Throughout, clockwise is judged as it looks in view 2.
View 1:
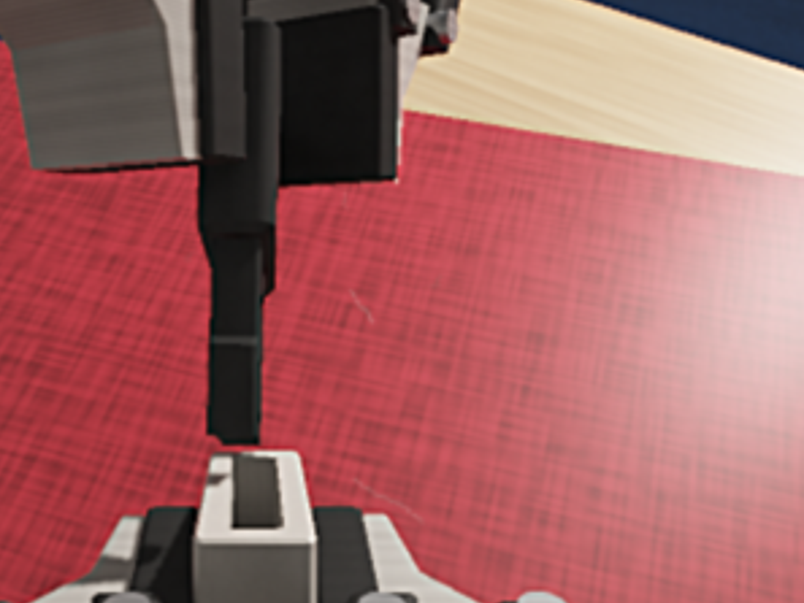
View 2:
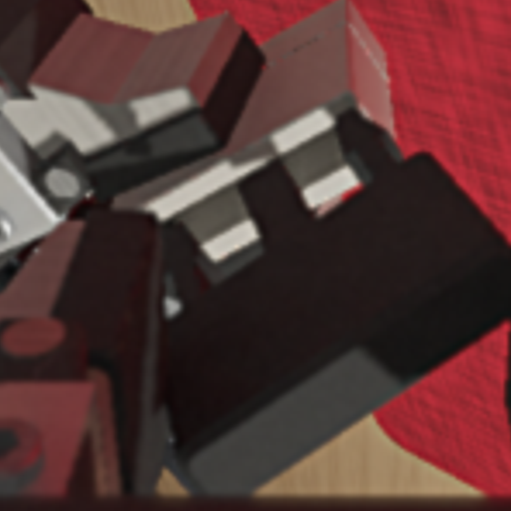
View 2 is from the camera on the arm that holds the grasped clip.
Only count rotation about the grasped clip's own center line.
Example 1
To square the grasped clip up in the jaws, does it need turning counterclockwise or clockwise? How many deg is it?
31° clockwise
